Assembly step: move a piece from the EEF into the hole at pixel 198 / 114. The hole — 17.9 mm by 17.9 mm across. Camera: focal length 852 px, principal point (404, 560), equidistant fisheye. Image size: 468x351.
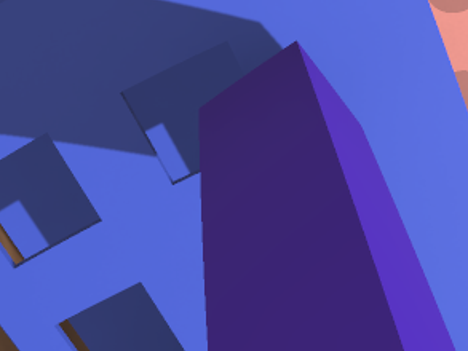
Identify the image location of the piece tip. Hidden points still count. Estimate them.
(281, 115)

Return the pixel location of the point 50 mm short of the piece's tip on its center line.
(325, 297)

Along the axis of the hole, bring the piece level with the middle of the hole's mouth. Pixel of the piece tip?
(280, 108)

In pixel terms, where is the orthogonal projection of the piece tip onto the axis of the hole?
(197, 122)

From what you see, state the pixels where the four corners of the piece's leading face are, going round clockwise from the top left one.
(198, 108), (296, 40), (361, 125), (267, 186)

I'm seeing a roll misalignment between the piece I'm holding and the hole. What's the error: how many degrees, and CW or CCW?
12° CCW

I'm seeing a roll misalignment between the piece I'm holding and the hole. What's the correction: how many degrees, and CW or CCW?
12° CW

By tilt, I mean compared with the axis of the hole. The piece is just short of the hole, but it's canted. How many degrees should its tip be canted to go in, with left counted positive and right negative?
-3°

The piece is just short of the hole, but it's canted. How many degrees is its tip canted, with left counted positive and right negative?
+3°

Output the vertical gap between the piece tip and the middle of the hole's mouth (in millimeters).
4.1 mm

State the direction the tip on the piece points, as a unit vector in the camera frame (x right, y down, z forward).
[-0.20, -0.78, 0.59]

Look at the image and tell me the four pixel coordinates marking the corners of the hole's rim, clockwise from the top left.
(119, 92), (227, 40), (275, 138), (172, 185)

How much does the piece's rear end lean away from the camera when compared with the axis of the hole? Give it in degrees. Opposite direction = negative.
5

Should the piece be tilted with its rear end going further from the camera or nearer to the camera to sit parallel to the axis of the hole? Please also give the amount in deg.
nearer, 5°
